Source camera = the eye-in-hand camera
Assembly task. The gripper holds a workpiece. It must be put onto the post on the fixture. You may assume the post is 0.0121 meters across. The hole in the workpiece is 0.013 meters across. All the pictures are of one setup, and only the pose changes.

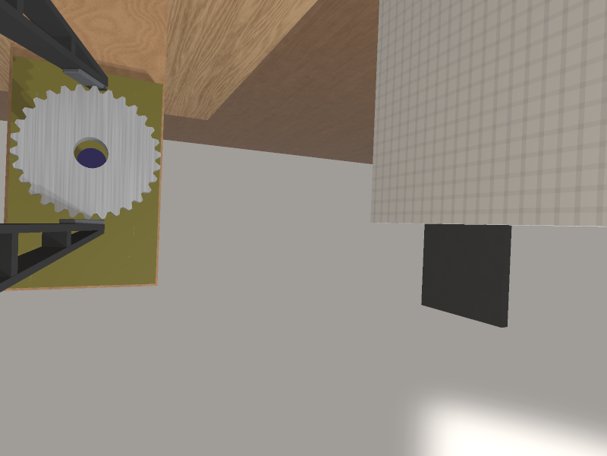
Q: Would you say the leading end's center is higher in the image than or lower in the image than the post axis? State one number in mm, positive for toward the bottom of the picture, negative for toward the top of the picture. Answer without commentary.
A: -1.4
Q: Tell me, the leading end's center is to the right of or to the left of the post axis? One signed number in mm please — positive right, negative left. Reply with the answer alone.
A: -0.5
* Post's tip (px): (91, 161)
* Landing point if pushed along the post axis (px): (90, 158)

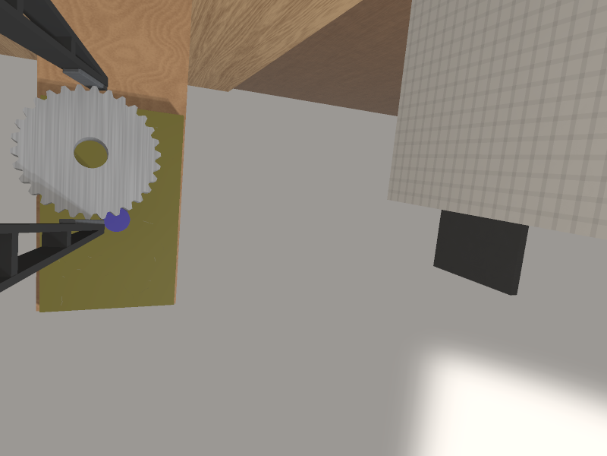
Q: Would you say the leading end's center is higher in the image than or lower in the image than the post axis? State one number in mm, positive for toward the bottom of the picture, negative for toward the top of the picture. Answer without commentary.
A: -31.0
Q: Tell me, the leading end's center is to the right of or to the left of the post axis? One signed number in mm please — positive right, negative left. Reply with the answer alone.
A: -8.2
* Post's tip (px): (116, 219)
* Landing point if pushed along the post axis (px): (91, 155)

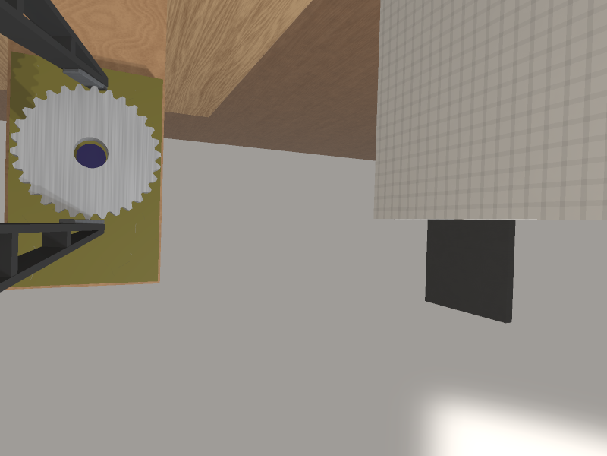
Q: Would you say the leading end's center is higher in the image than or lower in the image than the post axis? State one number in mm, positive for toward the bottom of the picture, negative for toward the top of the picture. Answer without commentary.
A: 0.0
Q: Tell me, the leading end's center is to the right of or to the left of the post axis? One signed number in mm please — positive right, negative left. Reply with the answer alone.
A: -0.3
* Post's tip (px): (91, 157)
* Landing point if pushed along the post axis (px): (90, 157)

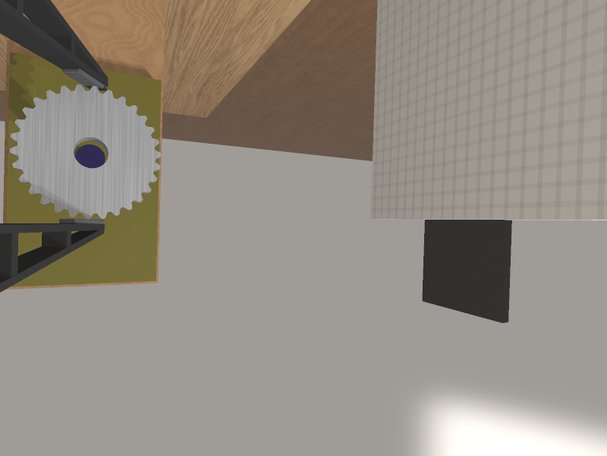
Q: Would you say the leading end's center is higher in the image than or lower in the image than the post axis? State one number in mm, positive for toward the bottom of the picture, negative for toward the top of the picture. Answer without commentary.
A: 0.0
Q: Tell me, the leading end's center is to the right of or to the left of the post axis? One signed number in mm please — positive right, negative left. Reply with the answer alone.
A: 0.0
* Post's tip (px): (90, 157)
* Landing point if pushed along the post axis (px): (90, 157)

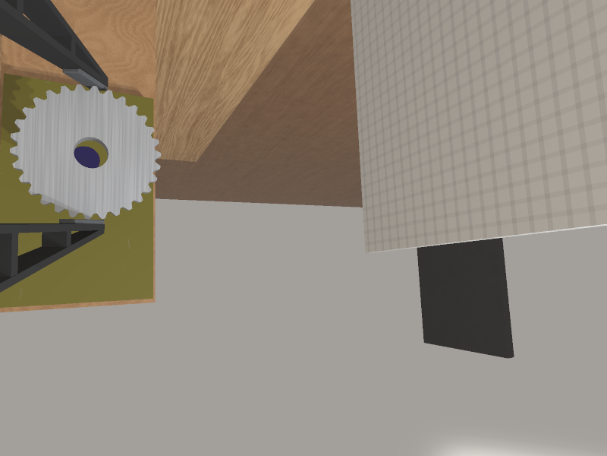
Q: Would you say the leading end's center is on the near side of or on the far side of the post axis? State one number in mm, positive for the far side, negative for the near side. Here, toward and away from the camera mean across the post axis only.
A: +0.4
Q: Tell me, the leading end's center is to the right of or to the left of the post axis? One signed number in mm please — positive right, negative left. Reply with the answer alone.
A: +2.1
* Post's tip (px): (85, 159)
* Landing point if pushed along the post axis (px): (90, 159)

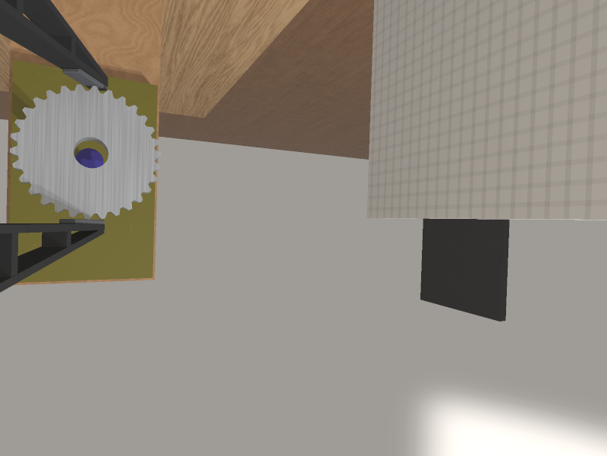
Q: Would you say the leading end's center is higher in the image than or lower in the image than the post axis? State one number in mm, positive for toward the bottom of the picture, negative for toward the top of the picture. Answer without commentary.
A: 0.0
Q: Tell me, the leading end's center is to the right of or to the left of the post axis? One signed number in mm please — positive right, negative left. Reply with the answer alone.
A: +0.1
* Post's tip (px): (89, 160)
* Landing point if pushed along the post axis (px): (90, 160)

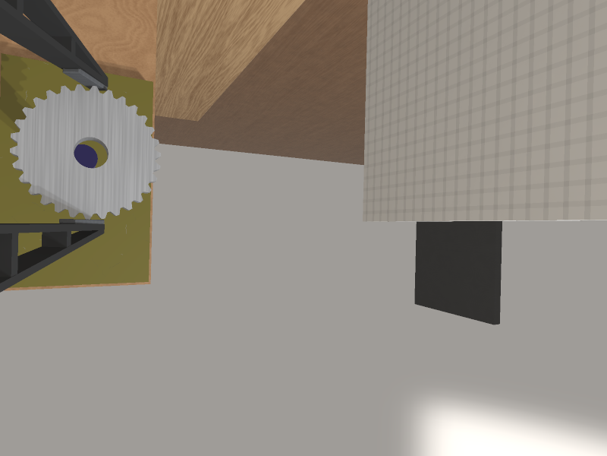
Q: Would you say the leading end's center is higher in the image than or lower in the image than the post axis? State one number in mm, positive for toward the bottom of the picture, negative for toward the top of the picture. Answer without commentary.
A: +0.3
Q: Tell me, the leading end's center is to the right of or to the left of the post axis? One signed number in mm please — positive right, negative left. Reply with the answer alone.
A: +2.8
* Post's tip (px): (83, 157)
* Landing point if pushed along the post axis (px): (90, 158)

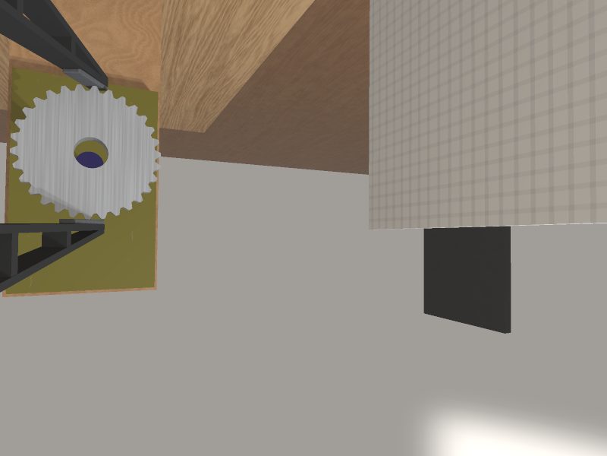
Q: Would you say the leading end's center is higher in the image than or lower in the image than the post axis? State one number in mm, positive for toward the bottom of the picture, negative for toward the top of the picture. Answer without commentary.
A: -1.5
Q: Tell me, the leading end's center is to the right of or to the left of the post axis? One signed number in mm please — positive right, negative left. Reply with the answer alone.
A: +0.3
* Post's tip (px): (89, 164)
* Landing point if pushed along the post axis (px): (90, 161)
